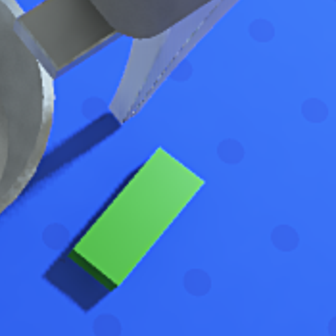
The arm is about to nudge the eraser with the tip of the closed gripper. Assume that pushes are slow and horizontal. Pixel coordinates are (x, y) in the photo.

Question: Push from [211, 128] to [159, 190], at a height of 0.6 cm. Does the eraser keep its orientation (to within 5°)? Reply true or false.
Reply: true
